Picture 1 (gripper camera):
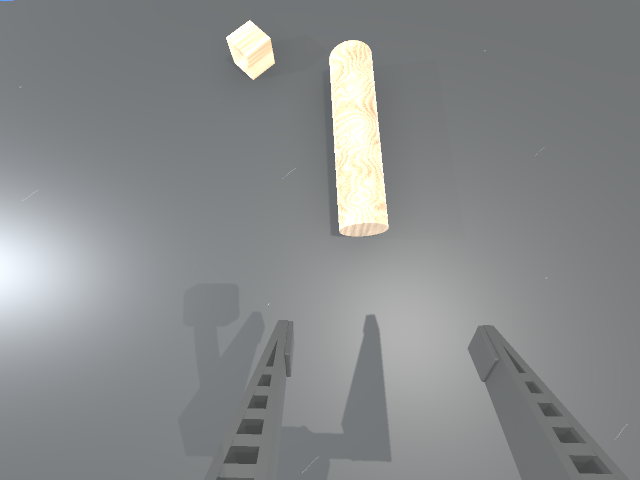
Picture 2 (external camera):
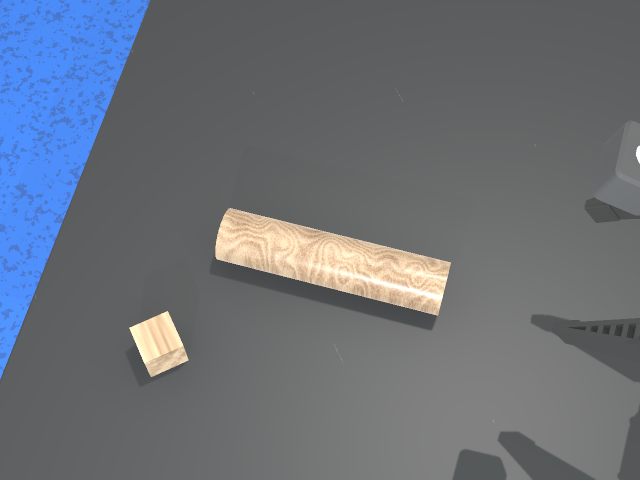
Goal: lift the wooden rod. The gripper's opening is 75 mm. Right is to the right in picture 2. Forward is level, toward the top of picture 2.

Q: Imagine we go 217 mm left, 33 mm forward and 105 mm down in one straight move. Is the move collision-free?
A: No
